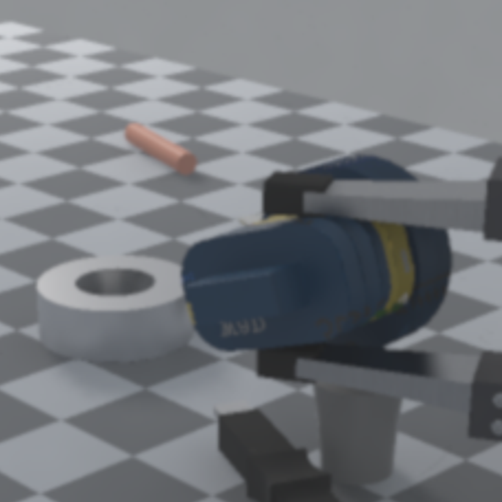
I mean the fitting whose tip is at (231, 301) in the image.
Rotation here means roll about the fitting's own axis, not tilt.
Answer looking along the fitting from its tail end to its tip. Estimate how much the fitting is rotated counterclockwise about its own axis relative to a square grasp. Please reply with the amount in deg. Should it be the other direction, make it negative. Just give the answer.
-19
